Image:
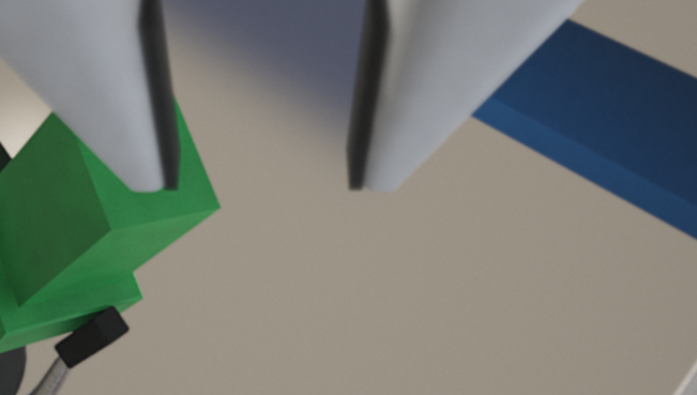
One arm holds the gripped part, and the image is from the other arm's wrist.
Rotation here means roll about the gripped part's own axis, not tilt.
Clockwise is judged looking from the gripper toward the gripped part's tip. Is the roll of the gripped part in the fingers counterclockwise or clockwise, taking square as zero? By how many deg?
counterclockwise, 16 degrees
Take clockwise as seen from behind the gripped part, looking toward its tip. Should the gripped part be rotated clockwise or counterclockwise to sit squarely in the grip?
clockwise
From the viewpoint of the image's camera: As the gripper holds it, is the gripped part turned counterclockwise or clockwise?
clockwise
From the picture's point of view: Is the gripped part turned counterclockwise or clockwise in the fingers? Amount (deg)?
clockwise, 16 degrees
